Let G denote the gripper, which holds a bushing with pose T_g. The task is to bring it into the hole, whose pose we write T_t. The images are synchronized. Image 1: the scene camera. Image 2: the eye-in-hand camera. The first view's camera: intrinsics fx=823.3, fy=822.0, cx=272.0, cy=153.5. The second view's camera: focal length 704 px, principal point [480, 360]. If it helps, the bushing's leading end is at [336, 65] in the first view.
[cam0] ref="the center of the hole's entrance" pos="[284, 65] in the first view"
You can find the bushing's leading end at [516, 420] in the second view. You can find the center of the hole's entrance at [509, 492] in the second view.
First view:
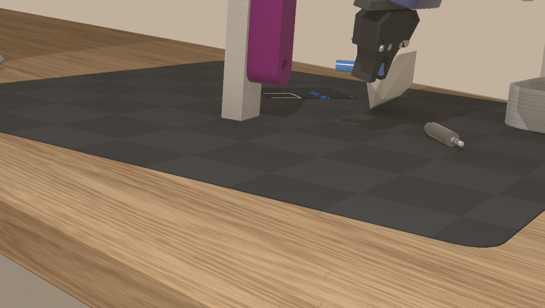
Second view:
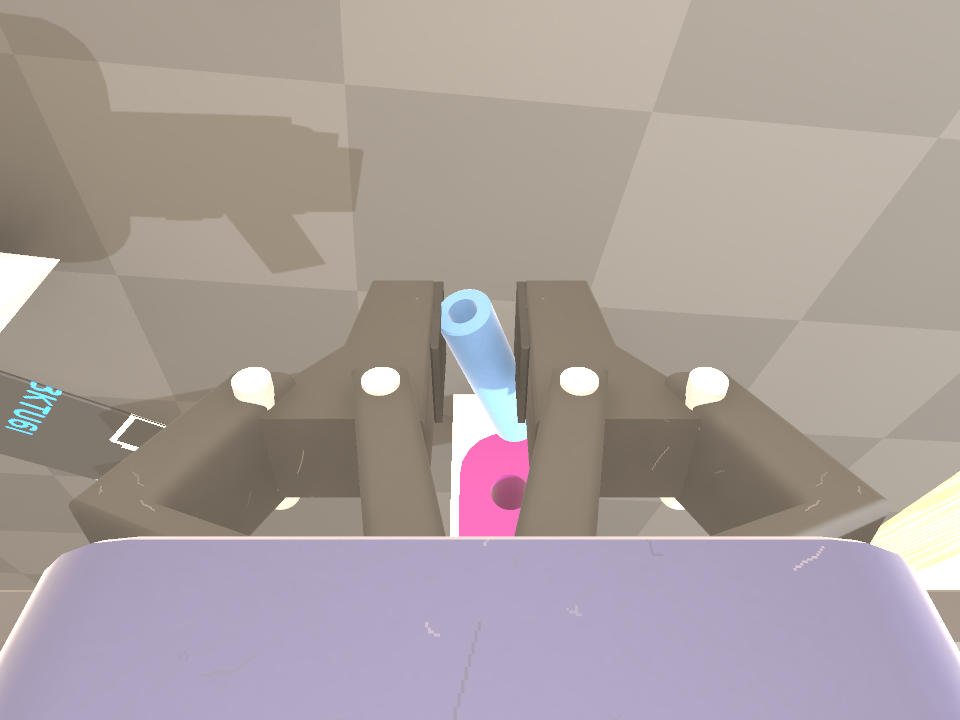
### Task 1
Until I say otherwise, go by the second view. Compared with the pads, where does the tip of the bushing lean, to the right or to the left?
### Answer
right

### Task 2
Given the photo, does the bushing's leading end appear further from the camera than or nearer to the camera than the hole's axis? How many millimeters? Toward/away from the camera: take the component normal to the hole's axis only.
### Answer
nearer, 4.2 mm

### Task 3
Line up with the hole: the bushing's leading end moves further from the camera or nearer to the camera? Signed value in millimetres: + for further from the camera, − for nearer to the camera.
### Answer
4.2

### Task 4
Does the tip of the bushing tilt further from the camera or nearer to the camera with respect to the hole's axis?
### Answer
further

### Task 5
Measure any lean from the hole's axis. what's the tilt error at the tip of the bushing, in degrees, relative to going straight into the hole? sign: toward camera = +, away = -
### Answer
-2°

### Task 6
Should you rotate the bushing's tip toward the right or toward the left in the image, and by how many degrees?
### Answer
Toward the left, 16°

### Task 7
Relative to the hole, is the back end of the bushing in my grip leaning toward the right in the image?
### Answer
No

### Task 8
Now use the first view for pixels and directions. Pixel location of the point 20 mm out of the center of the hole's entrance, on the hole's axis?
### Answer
[311, 68]

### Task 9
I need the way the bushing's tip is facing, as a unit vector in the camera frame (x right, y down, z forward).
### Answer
[-0.98, -0.10, 0.17]

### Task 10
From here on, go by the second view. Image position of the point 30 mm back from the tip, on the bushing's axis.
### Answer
[466, 318]

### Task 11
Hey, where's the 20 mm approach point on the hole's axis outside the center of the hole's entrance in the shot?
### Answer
[513, 448]

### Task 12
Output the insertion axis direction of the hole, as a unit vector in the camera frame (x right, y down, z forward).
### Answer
[0.00, 0.58, 0.82]

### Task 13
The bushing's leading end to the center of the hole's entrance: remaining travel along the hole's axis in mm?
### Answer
38.0 mm

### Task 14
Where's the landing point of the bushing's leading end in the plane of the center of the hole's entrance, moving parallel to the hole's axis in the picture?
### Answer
[509, 509]

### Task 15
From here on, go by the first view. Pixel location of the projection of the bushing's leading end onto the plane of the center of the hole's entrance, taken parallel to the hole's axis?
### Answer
[285, 59]

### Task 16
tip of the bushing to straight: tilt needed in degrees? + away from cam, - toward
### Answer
+16°

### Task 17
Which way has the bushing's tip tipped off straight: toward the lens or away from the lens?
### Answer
Toward the lens, by 16°.
